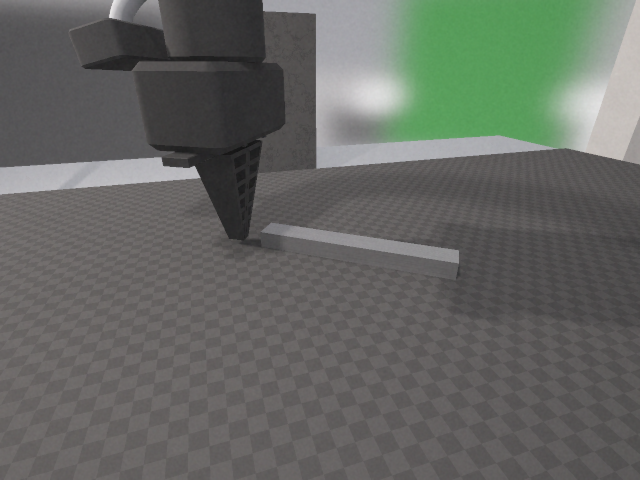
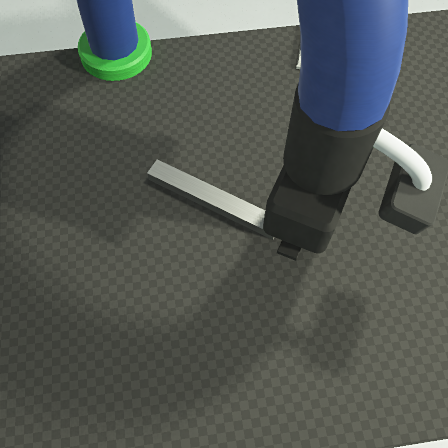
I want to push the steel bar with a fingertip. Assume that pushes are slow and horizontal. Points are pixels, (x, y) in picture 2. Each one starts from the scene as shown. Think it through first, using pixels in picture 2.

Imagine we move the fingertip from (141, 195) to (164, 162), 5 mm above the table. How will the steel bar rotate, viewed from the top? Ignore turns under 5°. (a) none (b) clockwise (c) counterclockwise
Center of mass: (213, 198)
Looking along the push, its line passes 71 mm left of the center of mass.
Pushing on the left turns it clockwise.
Answer: b

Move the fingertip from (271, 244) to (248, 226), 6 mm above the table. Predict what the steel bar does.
Center of mass: (213, 198)
The line of the push goes through the center of mass.
That leaves almost no lever to turn it.
Answer: It slides along with almost no turn.

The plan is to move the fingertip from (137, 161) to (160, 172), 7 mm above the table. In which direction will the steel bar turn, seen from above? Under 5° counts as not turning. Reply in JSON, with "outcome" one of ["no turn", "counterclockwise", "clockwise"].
Center of mass: (213, 198)
The line of the push goes through the center of mass.
That leaves almost no lever to turn it.
Answer: {"outcome": "no turn"}
